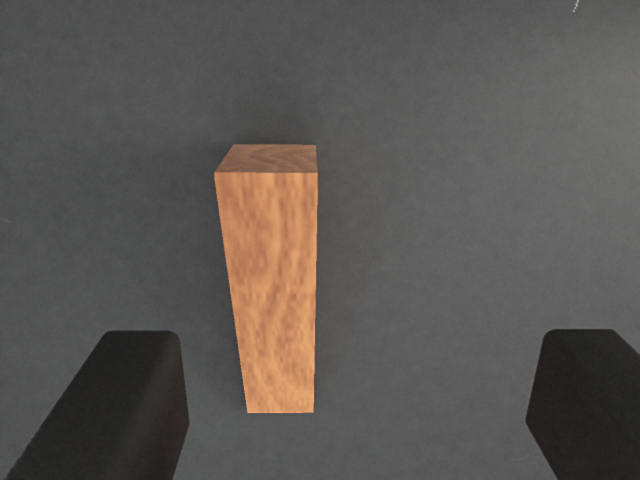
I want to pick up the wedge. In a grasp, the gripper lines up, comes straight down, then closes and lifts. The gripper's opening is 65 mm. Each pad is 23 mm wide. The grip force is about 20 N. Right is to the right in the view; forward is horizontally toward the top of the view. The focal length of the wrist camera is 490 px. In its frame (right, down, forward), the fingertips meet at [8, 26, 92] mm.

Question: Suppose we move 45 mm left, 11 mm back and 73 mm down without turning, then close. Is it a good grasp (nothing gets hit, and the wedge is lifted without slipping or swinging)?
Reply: No
